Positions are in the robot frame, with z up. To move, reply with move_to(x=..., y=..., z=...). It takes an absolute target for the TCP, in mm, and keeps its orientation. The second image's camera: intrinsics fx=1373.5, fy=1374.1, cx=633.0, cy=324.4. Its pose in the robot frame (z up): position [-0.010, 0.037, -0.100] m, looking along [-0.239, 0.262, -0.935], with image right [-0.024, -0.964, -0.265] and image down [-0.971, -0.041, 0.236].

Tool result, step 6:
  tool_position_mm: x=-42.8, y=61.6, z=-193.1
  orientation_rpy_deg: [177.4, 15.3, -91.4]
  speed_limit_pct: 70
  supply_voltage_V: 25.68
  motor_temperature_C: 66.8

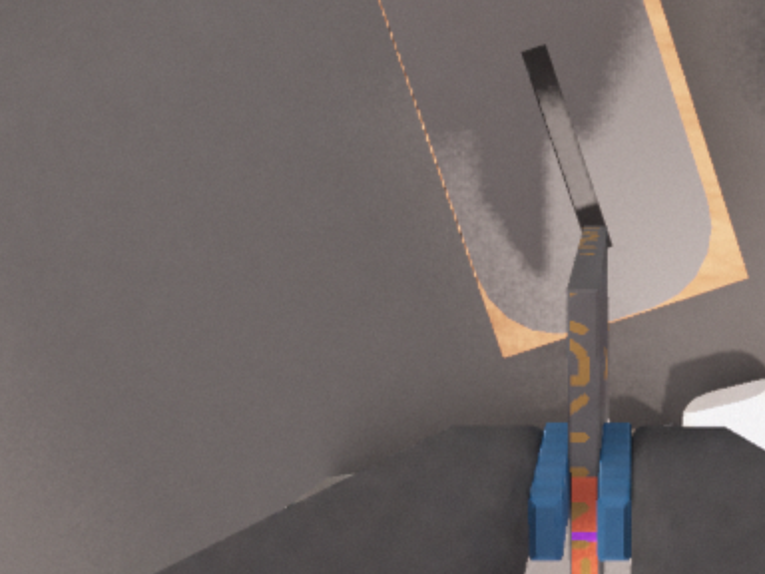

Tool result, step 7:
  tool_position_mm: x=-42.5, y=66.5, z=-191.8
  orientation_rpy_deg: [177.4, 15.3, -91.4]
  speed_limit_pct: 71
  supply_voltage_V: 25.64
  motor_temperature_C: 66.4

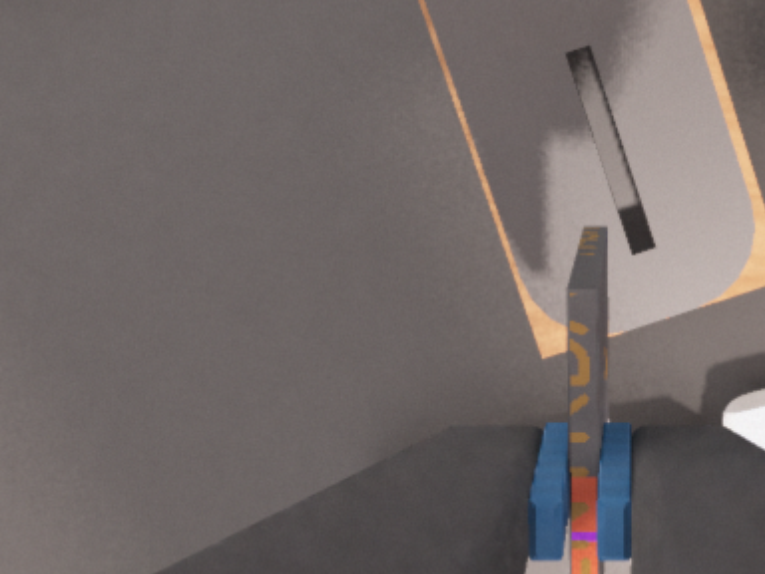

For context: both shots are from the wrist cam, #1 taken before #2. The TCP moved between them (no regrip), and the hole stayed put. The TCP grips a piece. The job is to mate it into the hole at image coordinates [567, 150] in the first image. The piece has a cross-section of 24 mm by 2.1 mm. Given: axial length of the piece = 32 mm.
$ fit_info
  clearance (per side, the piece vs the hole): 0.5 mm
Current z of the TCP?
-191.8
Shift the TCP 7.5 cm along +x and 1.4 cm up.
move_to(x=32.5, y=66.5, z=-177.8)
